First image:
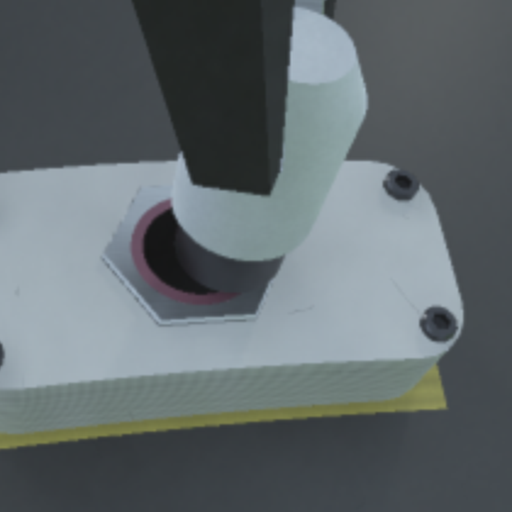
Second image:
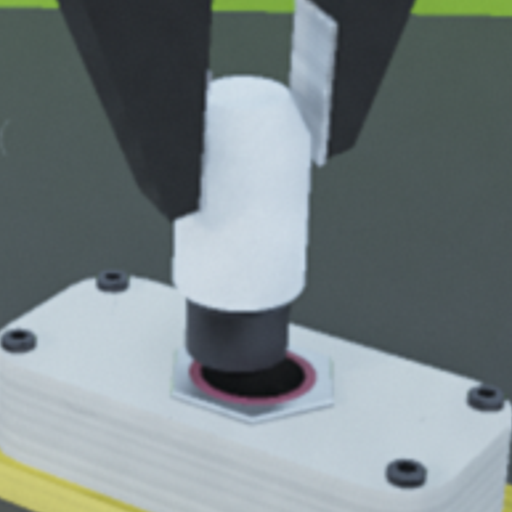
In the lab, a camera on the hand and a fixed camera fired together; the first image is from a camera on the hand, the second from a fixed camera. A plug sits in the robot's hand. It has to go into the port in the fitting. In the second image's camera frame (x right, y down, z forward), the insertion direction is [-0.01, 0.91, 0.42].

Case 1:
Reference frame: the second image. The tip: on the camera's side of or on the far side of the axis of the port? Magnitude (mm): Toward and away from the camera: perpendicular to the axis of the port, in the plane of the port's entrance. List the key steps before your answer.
The second image: tip at [236, 359], port at [252, 373]
The first image: tip at [226, 256], port at [197, 248]
Let g be the gap along the axis, d the offset away from the second image's camera, and s the offset to the right in the second image
s ≈ -2.7 mm
In the second image it looks 2.0 mm out along the axis: 0.88 g + 0.48 d = 2.0
In the first image it looks 0.0 mm out along the axis: 0.55 g - 0.53 d - 0.64 s = 0.0
Solving: g = 0.3 mm, d = 3.6 mm
Final answer: Far side, 3.6 mm
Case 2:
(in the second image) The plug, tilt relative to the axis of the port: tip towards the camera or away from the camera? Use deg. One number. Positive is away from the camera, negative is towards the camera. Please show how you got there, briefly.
Tip at [236, 359]
30 mm back along its center line: [242, 185]
If it were straight, that would be at [244, 183]
The difference has a component of 1.9 px towards the camera
At about 2.6 px/mm, that's 1.9 / 2.6 = 0.7 mm
Its back end leans asin(0.7 / 30) = 1° that way, so its tip points away from the camera
Final answer: +1
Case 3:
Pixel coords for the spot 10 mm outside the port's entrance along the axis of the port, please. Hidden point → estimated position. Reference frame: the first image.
[207, 211]
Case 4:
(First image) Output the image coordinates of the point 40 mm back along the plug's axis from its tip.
[288, 72]
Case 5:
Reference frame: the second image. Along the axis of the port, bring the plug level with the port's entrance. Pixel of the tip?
[235, 361]
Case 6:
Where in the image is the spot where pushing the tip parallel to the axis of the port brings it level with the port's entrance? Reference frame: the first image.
[226, 257]
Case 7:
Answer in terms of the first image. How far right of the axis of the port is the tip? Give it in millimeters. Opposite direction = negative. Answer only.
+4.6
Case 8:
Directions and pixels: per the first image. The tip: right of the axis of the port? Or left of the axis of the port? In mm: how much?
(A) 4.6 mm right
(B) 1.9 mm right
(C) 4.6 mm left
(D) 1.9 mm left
A
